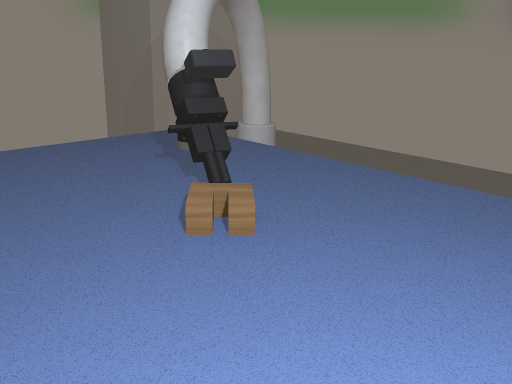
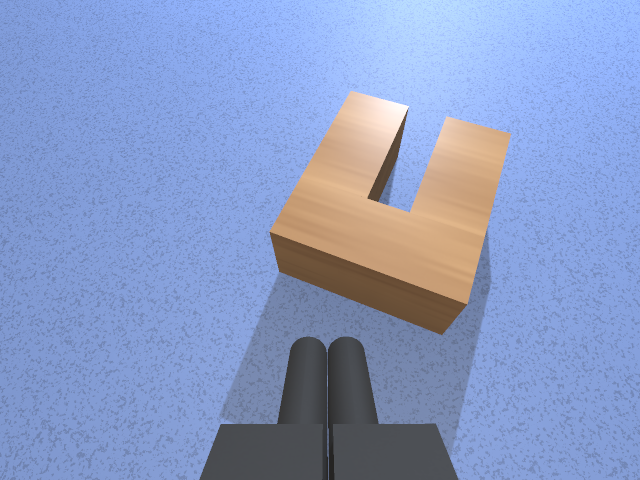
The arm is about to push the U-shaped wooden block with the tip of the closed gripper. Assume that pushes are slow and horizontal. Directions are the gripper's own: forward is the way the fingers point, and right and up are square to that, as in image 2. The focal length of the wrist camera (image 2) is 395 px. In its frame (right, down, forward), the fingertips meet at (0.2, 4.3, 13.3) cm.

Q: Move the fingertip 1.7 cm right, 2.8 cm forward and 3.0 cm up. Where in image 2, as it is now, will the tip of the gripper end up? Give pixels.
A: (370, 259)

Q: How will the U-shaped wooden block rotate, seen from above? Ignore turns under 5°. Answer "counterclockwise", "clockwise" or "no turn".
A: no turn

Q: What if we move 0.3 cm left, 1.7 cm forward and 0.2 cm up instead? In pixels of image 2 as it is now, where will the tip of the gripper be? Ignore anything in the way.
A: (318, 338)

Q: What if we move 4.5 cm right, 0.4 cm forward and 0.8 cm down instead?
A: (456, 382)

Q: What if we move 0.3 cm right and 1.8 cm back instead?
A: (339, 401)
